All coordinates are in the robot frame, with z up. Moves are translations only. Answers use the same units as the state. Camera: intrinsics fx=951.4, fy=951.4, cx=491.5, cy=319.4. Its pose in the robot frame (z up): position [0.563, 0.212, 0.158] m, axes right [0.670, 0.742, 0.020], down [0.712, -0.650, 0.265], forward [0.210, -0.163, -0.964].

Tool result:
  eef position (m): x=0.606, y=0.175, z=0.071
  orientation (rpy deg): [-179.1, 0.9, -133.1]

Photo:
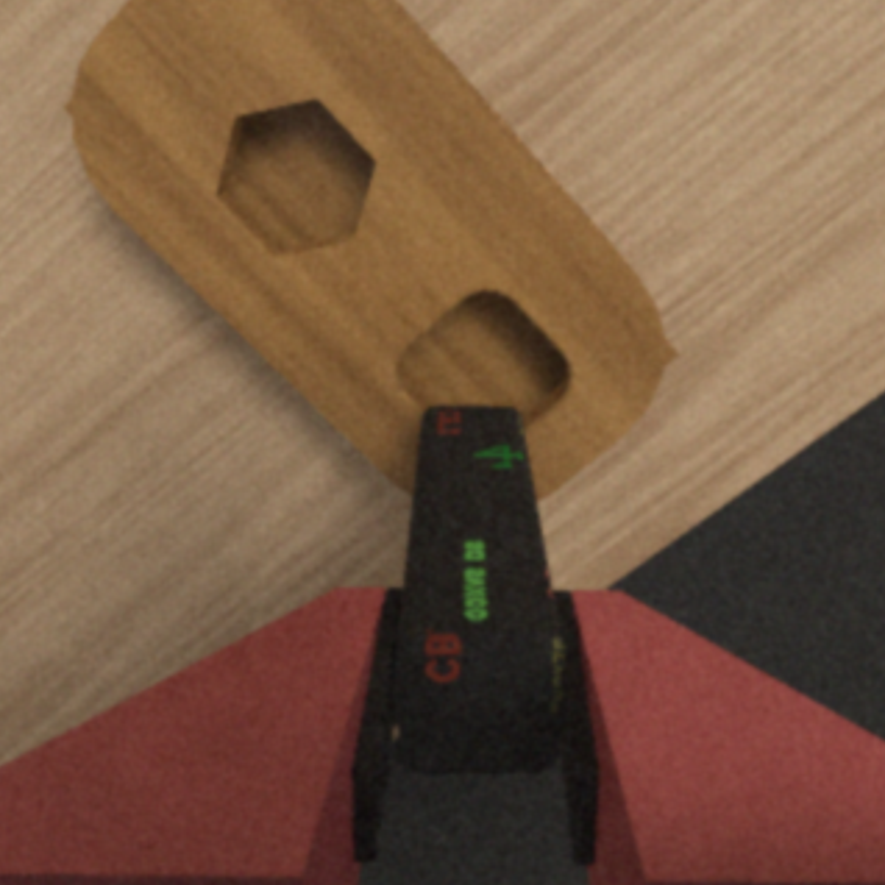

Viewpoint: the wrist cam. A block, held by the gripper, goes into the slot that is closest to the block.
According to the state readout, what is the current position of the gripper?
x=0.606, y=0.175, z=0.071
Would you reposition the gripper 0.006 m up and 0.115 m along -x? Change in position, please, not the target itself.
x=-0.115, y=0.000, z=0.006
